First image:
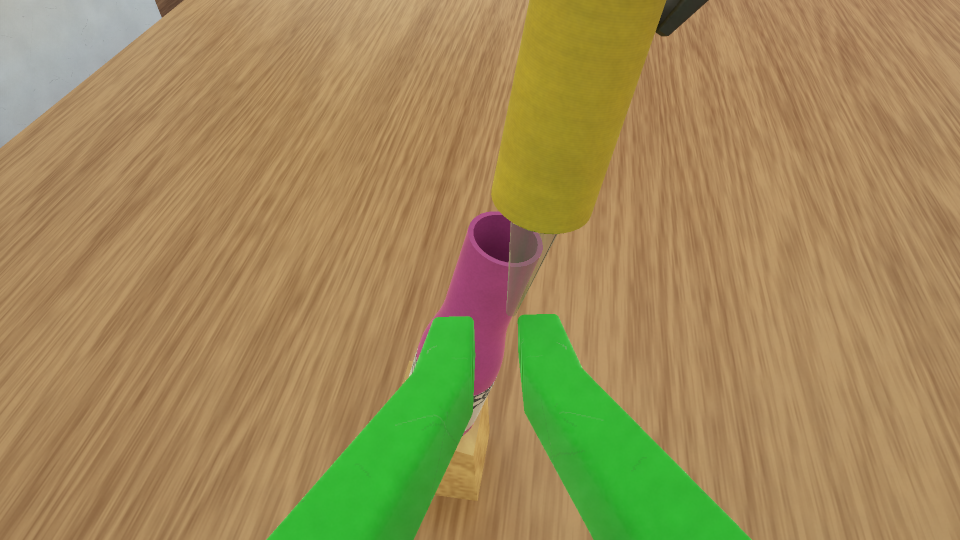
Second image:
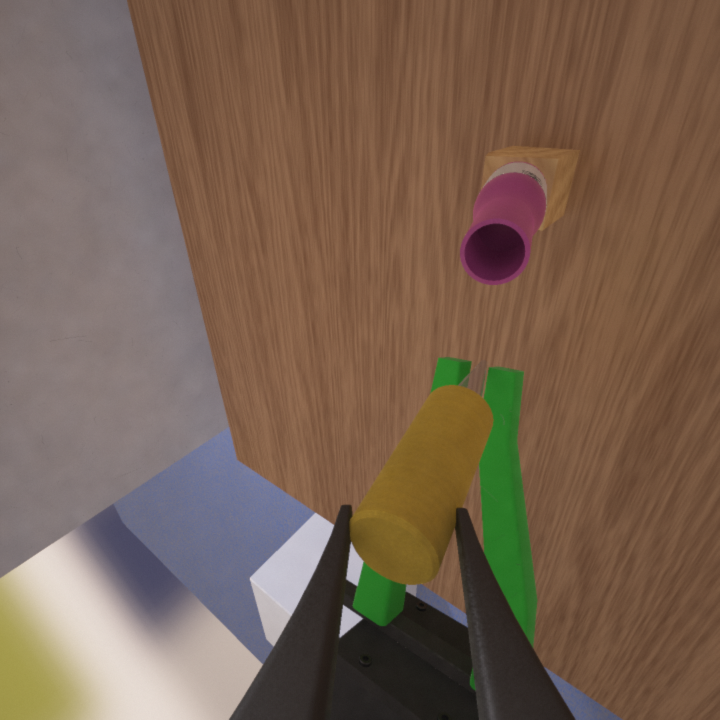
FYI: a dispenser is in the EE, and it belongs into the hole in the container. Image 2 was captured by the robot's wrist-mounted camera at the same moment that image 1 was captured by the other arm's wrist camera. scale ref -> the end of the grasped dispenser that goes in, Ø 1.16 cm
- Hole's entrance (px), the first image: (505, 238)
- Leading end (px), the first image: (511, 312)
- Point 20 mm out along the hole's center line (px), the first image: (526, 185)
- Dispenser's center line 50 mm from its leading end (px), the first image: (561, 126)
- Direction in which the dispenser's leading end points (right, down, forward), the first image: [-0.15, 0.71, 0.69]
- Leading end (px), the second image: (484, 362)
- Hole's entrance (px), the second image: (494, 253)
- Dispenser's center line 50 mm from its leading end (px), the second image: (440, 449)
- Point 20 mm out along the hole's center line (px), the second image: (486, 274)
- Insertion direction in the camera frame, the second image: [0.35, -0.51, 0.78]
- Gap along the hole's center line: 10 mm
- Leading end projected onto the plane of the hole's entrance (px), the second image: (487, 348)
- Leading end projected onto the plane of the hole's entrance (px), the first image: (499, 338)
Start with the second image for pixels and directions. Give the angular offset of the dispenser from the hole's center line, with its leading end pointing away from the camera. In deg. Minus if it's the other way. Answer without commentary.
2
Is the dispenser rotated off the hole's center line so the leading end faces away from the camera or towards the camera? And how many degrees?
Away, 2°
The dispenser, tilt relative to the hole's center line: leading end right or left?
Right
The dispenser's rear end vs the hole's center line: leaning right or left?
Left
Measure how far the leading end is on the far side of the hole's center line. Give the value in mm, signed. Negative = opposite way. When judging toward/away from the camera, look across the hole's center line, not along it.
36
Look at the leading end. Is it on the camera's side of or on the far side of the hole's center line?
Far side
